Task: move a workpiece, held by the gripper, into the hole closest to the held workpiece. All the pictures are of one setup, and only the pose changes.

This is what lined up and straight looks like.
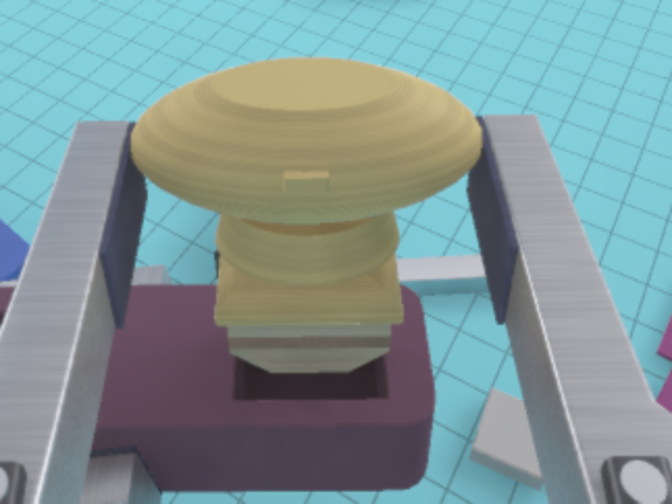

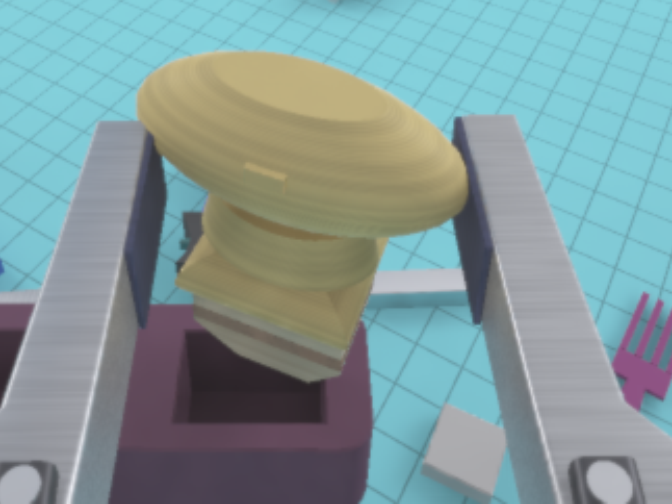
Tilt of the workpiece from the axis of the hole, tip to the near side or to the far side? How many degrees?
1° to the far side
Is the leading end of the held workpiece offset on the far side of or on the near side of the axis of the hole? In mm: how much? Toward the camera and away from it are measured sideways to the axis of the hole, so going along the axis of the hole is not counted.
1.9 mm to the far side
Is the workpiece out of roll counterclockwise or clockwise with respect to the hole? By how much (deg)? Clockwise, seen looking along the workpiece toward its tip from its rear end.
22° clockwise
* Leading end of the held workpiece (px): [282, 346]
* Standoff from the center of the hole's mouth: 6.4 mm

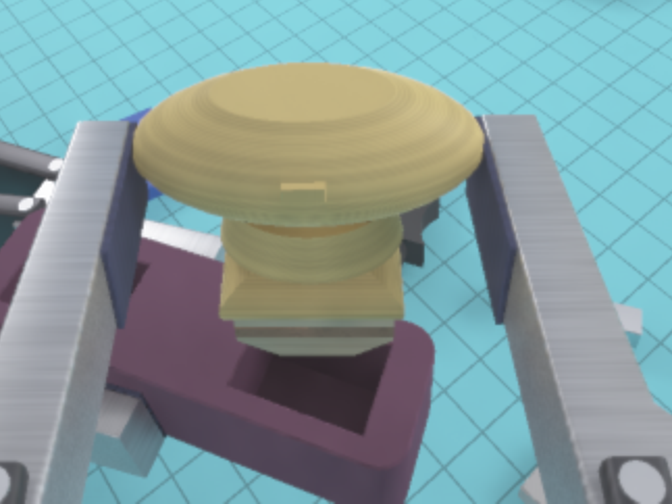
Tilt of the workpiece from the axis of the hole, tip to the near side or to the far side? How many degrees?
0°
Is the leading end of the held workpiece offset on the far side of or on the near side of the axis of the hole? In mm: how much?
0.9 mm to the far side
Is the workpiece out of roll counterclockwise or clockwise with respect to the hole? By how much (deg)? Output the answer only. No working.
20° counterclockwise
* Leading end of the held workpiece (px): [317, 331]
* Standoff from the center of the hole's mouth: 11.5 mm
